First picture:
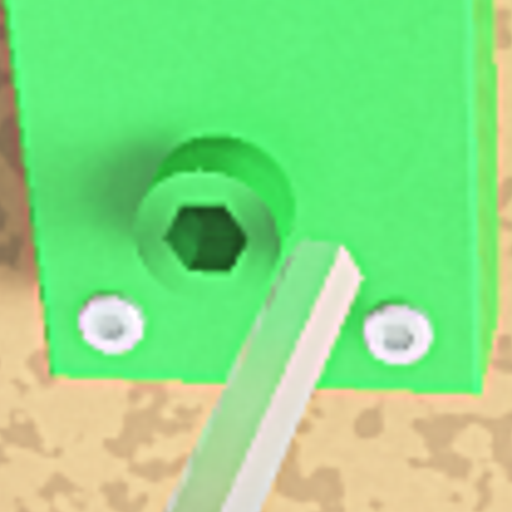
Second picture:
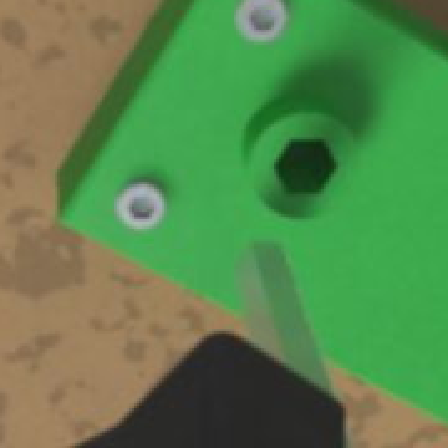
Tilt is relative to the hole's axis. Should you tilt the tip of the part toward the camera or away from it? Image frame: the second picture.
toward
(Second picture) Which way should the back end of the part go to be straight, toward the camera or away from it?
Away from the camera, by 9°.
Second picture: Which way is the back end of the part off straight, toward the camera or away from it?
Toward the camera, by 9°.
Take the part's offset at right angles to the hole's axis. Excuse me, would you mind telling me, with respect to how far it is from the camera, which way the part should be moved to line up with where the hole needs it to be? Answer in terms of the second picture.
Nearer the camera
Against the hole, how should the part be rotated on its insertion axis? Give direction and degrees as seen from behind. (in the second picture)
Anticlockwise 5°
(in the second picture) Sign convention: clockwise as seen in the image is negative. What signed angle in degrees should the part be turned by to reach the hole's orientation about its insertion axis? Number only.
5
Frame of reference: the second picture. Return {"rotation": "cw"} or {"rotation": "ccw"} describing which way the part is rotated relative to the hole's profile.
{"rotation": "cw"}
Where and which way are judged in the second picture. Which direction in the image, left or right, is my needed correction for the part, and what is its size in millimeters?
Right, 6 mm
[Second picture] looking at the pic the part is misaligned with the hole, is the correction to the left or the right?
to the right
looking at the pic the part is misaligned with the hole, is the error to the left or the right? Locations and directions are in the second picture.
to the left
